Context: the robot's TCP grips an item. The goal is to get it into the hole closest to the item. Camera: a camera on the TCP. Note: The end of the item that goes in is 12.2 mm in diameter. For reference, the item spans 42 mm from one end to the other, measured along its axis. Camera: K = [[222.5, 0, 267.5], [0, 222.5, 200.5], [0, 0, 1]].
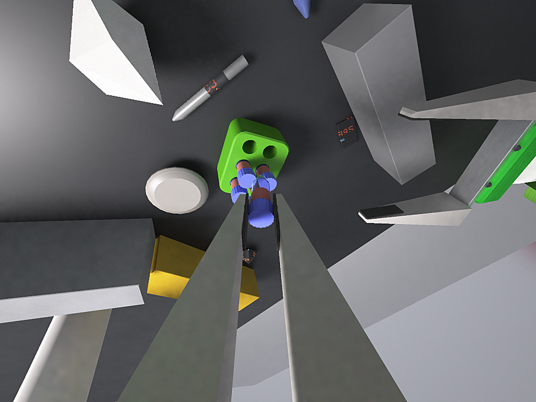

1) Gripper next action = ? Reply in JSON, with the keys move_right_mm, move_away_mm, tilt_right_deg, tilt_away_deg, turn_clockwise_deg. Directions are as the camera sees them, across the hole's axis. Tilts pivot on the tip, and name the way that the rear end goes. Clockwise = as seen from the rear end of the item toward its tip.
{"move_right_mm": 0.2, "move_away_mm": 0.0, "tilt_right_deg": 11, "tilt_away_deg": 5, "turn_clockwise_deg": 0}
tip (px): (260, 176)
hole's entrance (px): (250, 147)
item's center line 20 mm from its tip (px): (260, 194)
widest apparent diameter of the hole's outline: 16 px
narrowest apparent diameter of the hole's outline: 14 px
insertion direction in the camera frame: [-0.24, -0.65, 0.72]
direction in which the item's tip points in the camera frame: [-0.03, -0.66, 0.75]
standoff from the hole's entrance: 43.6 mm
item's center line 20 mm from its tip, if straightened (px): (267, 194)
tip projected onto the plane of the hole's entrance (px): (249, 147)
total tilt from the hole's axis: 12°
